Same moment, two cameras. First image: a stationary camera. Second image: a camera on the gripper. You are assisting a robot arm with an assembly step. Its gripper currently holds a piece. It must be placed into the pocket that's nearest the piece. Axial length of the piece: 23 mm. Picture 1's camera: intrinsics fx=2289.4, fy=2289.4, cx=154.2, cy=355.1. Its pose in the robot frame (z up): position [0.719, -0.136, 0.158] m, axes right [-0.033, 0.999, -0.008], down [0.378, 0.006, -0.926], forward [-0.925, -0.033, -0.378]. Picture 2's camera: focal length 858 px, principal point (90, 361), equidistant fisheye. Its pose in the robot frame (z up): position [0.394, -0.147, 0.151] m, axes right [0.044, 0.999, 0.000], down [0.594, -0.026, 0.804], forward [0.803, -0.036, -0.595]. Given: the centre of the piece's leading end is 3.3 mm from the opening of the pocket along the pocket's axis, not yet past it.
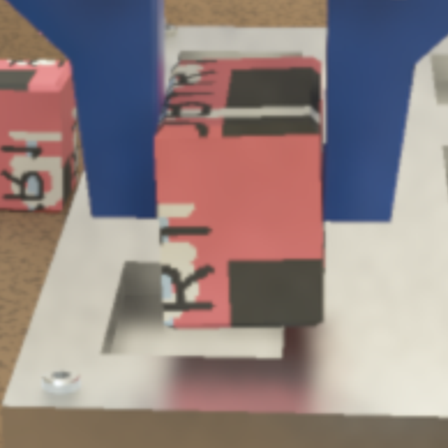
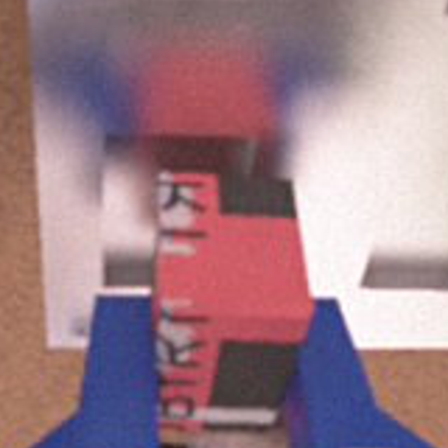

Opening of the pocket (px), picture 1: (198, 306)
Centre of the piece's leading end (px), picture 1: (249, 285)
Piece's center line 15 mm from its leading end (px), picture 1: (244, 157)
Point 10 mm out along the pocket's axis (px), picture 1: (198, 223)
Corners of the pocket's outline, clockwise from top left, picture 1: (124, 261), (288, 264), (281, 357), (100, 353)
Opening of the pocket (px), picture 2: (173, 218)
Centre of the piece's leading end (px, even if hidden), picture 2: (215, 243)
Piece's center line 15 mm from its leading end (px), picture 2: (221, 329)
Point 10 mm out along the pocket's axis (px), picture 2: (178, 271)
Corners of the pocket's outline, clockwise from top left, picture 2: (103, 134), (257, 136), (230, 288), (101, 287)
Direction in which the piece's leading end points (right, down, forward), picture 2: [0.04, -0.81, 0.58]
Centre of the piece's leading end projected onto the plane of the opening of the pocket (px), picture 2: (213, 226)
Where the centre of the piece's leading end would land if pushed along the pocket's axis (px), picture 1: (248, 312)
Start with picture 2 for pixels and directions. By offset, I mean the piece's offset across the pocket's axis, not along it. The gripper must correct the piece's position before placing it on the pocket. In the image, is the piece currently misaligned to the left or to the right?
To the right
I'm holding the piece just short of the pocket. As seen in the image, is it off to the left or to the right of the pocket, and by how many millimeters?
To the right, 5.4 mm
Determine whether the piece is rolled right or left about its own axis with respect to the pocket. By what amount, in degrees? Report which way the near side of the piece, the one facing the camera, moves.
0°
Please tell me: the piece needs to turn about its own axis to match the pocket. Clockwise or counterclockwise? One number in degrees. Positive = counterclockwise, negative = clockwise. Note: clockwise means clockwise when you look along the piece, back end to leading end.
0
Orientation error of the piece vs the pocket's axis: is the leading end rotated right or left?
Right
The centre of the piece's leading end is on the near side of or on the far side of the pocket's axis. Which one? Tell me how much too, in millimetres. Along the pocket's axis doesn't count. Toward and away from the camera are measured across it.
2.5 mm to the far side
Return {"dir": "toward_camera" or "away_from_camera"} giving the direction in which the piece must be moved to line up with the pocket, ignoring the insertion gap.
{"dir": "toward_camera"}
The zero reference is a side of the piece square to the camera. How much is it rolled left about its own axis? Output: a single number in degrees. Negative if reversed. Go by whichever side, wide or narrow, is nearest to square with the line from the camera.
-9
